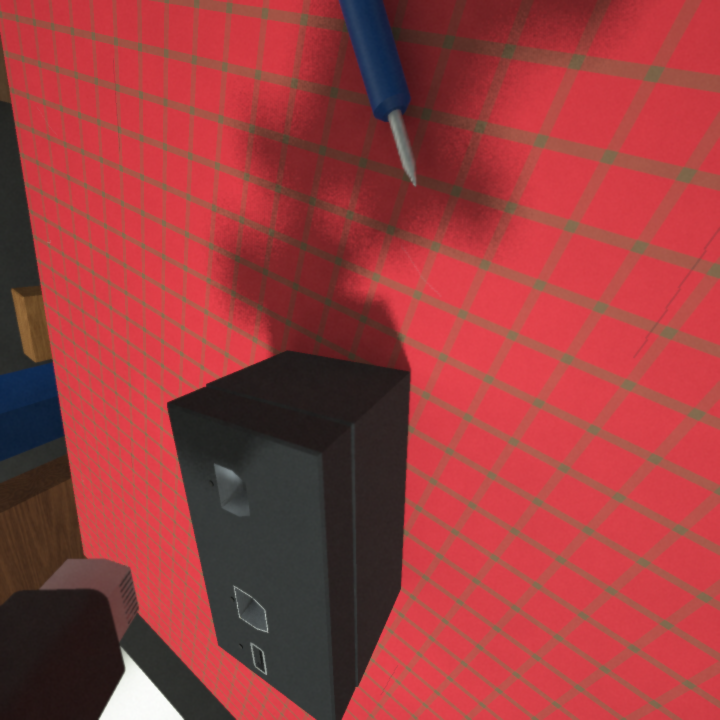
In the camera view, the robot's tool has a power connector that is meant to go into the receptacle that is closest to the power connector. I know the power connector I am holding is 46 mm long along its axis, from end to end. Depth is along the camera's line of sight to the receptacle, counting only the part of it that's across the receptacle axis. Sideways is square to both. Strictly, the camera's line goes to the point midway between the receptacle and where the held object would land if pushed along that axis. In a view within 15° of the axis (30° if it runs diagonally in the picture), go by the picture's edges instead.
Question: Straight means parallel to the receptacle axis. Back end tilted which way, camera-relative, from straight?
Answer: Toward the camera.
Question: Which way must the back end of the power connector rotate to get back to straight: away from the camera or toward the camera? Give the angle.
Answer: Away from the camera, 25°
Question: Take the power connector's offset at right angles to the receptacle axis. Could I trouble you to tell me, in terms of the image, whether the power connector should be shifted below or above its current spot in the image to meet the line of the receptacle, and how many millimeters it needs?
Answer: Below, 0.6 mm
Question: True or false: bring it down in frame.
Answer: True
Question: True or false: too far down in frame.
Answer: False
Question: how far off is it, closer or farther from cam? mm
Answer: closer, 1.6 mm
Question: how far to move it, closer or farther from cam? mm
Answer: farther, 1.6 mm
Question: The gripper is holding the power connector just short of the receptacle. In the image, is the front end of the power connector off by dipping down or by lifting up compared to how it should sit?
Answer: up
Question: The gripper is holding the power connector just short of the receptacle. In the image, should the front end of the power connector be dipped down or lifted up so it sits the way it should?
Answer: down
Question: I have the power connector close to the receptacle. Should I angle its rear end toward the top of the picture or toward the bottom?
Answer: Top
